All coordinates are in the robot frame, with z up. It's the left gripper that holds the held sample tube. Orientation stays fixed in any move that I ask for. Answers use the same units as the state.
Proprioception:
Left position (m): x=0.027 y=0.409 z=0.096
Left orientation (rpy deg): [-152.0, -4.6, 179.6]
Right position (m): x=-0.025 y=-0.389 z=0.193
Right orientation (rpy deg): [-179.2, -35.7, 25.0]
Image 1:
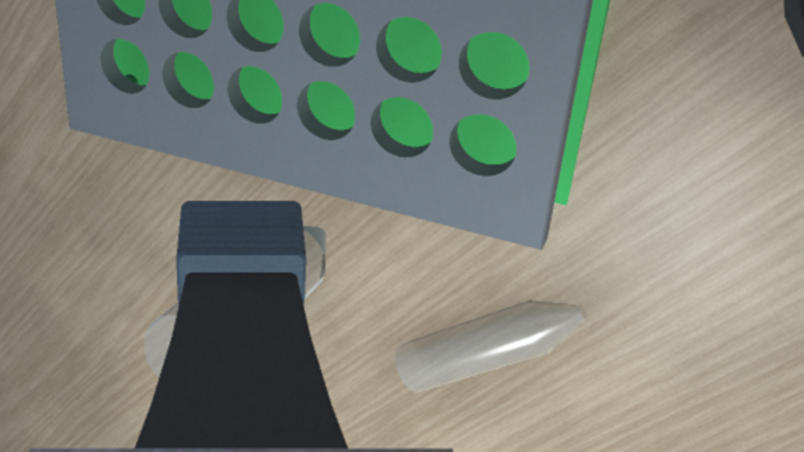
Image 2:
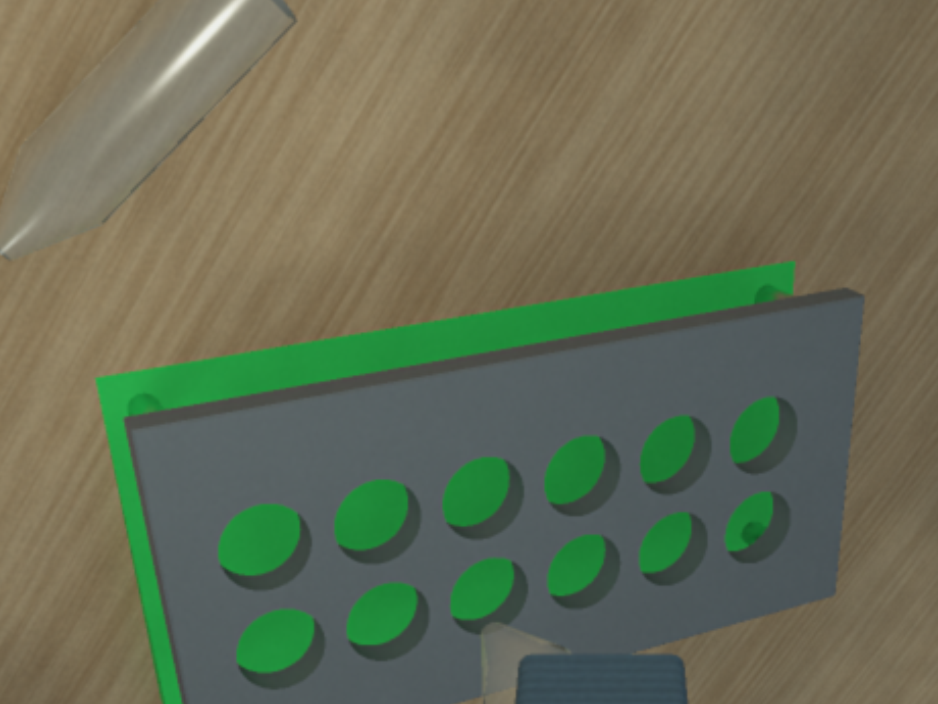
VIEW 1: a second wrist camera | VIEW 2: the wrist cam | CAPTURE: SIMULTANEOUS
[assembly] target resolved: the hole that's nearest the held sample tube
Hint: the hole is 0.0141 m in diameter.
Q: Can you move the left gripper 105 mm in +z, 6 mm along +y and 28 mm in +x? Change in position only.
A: x=0.028 y=0.006 z=0.105
